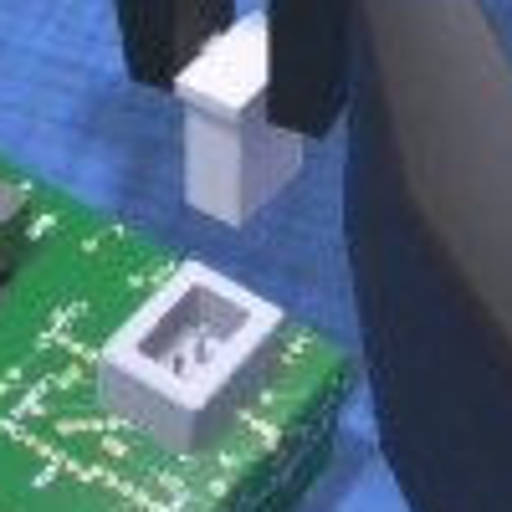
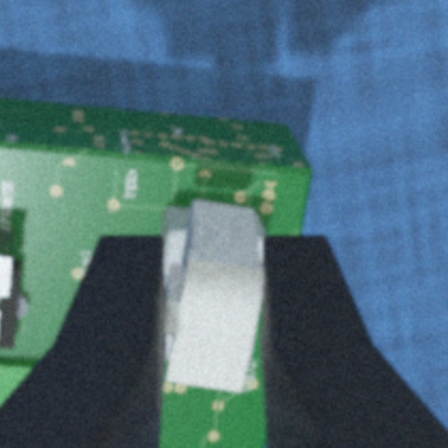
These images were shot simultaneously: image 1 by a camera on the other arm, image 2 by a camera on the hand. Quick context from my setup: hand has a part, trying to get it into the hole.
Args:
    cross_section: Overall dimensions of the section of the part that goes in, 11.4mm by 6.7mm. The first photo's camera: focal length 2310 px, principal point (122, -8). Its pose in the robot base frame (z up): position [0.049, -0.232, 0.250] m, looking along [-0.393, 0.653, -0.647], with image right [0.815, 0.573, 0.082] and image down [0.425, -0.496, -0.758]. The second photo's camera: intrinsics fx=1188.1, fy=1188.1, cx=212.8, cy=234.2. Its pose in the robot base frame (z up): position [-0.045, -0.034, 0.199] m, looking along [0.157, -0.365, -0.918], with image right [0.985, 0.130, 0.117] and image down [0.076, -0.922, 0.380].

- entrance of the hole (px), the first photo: (193, 330)
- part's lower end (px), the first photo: (244, 185)
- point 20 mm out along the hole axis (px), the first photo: (214, 191)
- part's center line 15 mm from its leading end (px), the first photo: (245, 72)
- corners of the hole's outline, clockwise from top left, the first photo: (196, 280), (254, 313), (190, 383), (131, 348)
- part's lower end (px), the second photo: (214, 252)
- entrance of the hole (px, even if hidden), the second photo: (210, 300)
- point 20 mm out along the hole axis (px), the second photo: (233, 384)
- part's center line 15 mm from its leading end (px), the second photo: (215, 318)
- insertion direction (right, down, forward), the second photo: [-0.12, -0.38, 0.92]
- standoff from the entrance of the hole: 11.1 mm
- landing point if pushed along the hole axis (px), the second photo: (203, 214)
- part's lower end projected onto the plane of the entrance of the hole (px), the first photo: (231, 259)
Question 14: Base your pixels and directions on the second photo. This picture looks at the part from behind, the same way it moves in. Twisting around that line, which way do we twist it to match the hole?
Counterclockwise.
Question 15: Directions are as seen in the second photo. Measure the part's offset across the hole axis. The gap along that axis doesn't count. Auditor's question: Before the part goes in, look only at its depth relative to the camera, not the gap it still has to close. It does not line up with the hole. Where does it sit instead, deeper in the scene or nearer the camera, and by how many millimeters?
Nearer the camera, 10.7 mm
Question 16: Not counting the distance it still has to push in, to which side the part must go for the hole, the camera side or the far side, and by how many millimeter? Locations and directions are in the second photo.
To the far side, 10.7 mm.
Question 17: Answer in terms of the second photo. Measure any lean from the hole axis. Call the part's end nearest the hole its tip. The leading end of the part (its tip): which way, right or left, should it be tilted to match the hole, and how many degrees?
Left, 6°
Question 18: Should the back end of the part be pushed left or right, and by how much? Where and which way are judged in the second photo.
Right, 6°
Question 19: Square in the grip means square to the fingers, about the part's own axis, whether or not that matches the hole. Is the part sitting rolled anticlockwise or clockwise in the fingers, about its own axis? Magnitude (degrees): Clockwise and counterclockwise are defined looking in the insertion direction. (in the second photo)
clockwise, 10 degrees
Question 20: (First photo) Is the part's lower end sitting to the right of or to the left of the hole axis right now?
right
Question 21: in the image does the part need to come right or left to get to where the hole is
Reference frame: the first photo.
left
